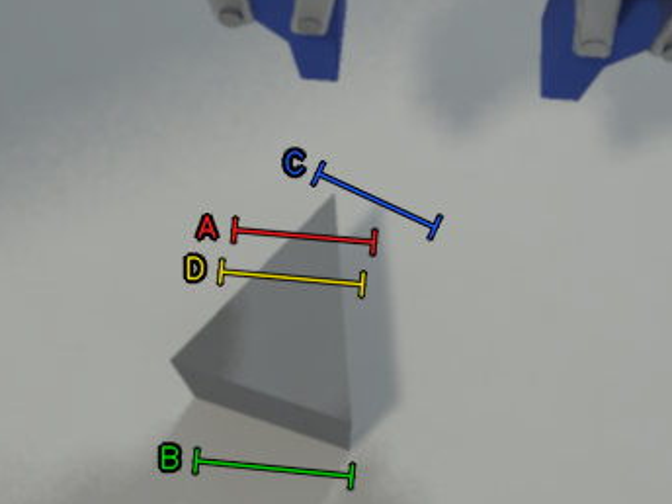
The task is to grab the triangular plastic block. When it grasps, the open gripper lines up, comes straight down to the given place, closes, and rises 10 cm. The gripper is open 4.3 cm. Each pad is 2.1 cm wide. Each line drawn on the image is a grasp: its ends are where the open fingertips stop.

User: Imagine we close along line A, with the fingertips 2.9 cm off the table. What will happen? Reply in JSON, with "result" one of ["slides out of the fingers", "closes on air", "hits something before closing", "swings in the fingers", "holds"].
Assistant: {"result": "holds"}
